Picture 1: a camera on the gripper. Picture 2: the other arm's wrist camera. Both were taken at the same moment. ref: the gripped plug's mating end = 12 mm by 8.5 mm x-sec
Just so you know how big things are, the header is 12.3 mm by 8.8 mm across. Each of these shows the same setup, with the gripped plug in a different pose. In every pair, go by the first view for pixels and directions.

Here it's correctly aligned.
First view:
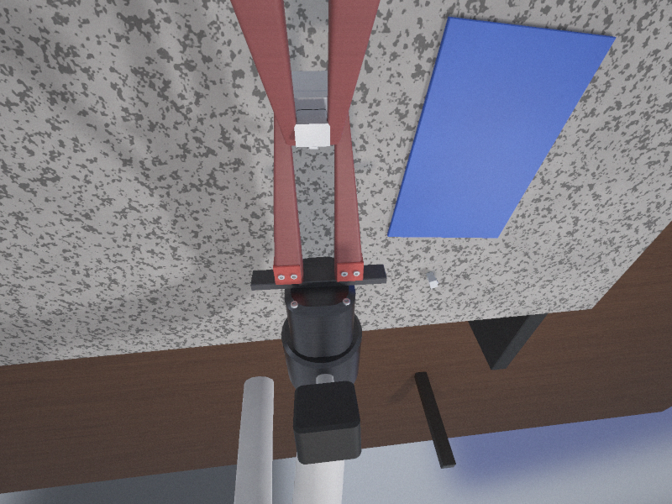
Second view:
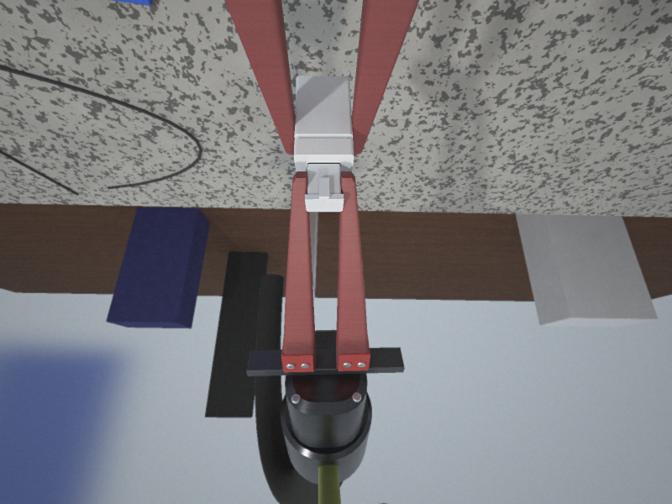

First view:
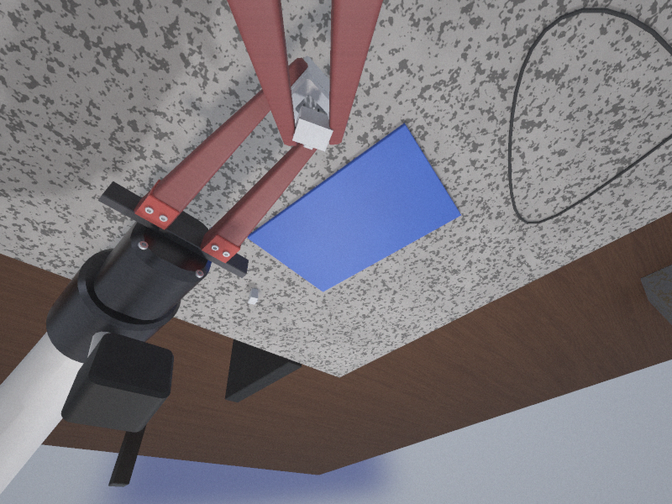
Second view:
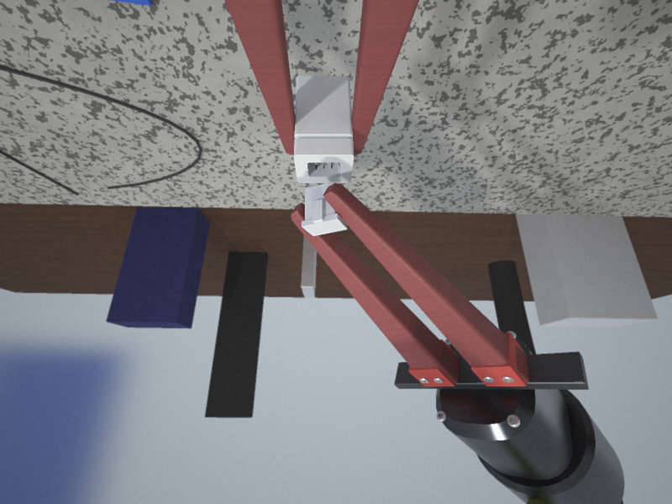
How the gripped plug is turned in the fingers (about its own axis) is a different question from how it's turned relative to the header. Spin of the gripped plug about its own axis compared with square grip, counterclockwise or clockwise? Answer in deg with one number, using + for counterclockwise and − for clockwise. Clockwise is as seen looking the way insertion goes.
-22
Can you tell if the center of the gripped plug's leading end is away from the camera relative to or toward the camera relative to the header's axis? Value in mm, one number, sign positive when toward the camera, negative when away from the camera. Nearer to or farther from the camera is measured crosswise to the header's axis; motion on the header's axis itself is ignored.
0.0
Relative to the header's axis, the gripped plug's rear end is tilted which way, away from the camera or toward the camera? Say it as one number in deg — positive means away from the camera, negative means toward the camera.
0
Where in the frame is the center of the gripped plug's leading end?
(311, 120)
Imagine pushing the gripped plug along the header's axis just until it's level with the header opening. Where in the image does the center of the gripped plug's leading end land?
(311, 112)

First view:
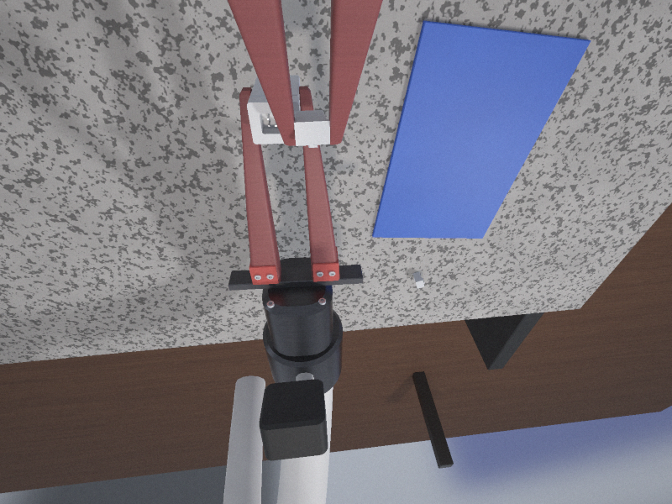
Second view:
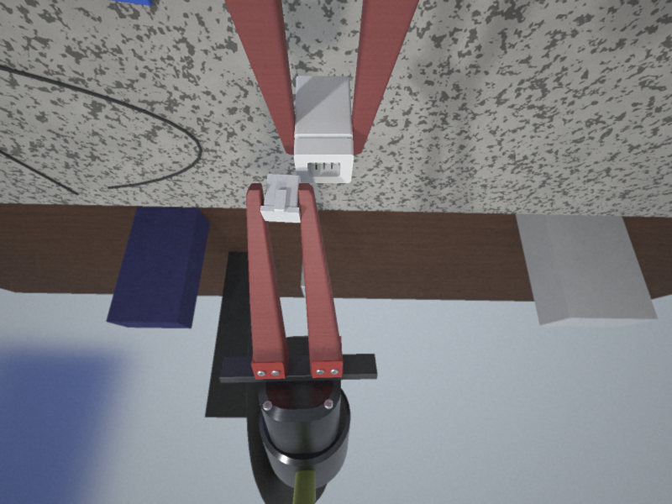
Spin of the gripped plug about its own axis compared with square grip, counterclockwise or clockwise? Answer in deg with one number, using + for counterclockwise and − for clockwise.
0
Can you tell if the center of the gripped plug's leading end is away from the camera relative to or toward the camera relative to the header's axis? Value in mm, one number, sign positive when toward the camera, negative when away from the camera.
4.3
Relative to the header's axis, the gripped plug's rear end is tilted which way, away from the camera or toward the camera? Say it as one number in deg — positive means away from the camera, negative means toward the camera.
-4
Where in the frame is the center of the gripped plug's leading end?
(309, 120)
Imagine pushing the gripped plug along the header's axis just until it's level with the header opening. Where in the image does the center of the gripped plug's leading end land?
(309, 118)

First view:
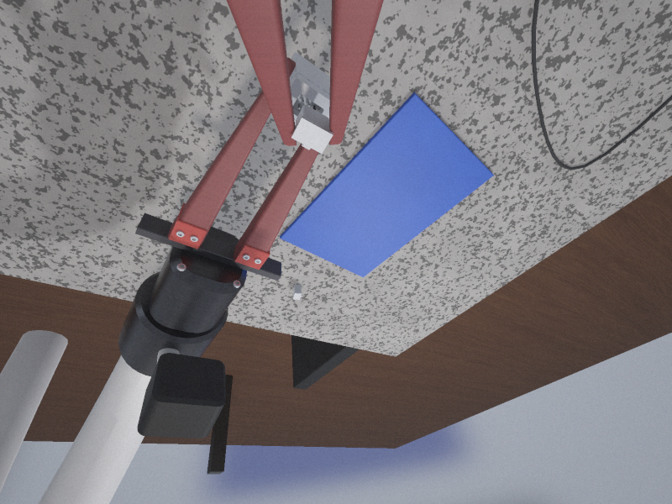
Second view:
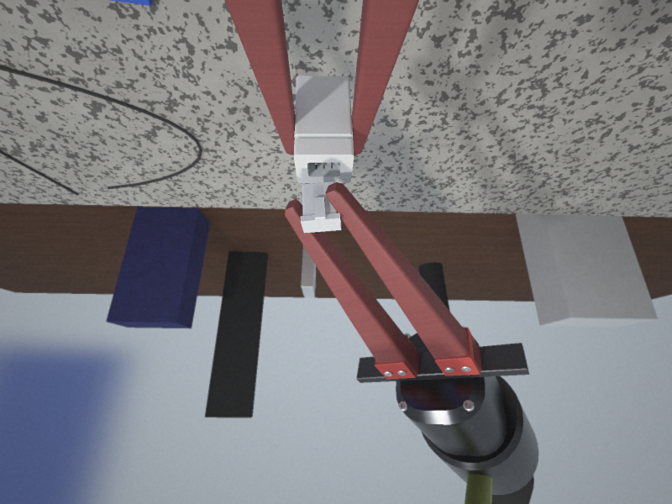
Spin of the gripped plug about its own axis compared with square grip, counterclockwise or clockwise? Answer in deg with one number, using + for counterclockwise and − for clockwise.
-31
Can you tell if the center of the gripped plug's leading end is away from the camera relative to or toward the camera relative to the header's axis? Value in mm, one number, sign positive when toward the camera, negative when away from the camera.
-0.7
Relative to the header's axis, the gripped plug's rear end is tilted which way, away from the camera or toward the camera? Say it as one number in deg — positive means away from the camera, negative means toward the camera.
-1
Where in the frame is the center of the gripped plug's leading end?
(312, 119)
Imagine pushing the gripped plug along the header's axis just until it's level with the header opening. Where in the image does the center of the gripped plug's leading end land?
(311, 111)

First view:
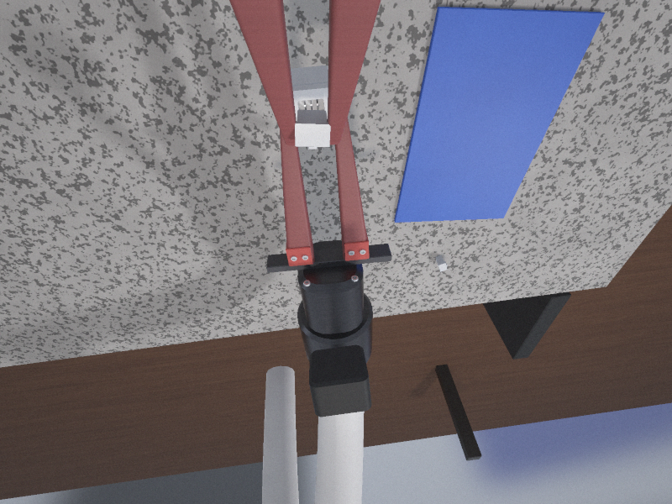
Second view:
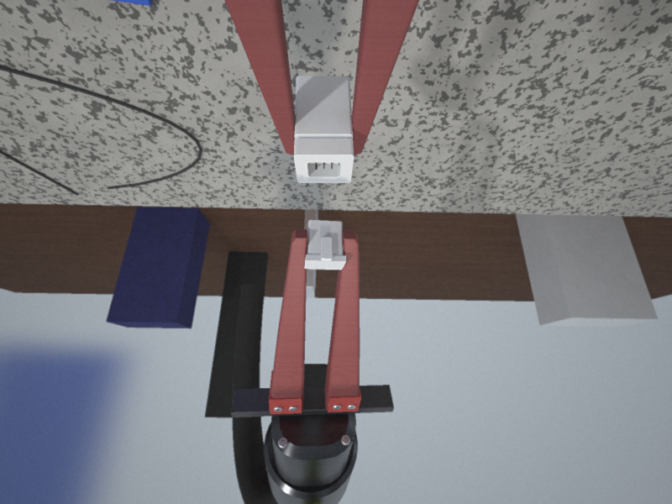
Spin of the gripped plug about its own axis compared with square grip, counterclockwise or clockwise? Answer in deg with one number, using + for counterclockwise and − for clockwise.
-3
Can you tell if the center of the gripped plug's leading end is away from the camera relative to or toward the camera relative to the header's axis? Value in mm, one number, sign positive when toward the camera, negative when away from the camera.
3.4
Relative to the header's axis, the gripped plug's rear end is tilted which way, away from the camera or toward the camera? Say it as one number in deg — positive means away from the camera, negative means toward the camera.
0
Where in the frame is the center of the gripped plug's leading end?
(311, 120)
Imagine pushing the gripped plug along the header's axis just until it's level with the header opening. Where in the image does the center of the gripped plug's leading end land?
(311, 101)
